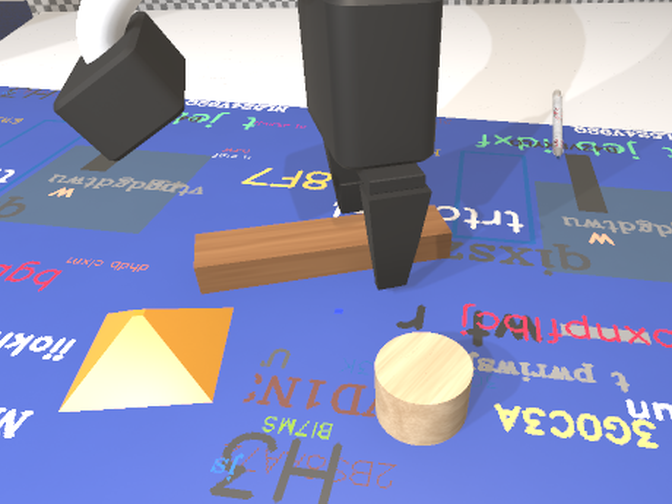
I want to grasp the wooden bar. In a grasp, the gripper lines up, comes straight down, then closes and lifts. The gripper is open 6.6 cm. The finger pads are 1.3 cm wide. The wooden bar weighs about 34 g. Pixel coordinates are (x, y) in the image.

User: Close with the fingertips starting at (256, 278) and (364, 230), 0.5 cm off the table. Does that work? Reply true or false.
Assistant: false
